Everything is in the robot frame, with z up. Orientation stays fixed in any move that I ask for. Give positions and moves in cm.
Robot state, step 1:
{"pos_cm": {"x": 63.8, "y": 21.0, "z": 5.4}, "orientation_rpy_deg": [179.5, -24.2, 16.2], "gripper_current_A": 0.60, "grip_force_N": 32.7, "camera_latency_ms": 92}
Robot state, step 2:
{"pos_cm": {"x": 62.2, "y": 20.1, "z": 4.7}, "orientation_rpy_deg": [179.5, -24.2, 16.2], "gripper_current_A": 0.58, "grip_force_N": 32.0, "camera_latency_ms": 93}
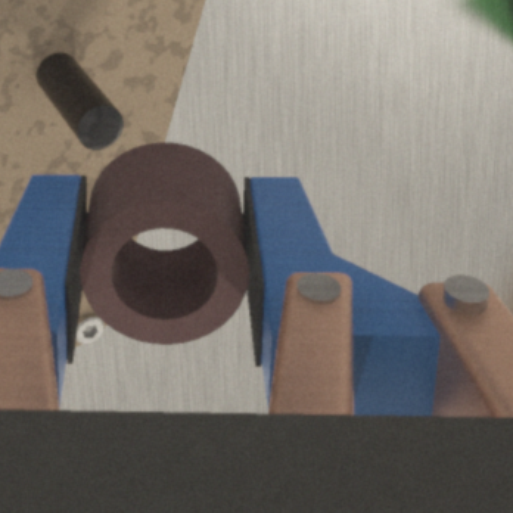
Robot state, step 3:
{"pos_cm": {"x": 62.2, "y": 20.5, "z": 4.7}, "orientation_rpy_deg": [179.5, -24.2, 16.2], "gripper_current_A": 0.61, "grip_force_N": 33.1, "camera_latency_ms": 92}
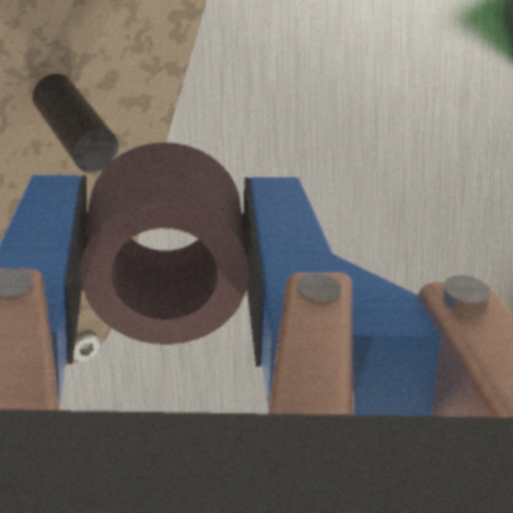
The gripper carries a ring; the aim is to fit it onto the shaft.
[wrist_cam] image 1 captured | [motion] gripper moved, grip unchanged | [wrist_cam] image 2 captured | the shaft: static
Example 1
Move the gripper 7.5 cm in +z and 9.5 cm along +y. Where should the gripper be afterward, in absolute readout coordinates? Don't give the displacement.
{"x": 62.2, "y": 30.0, "z": 12.2}
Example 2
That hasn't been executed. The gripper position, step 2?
{"x": 62.2, "y": 20.1, "z": 4.7}
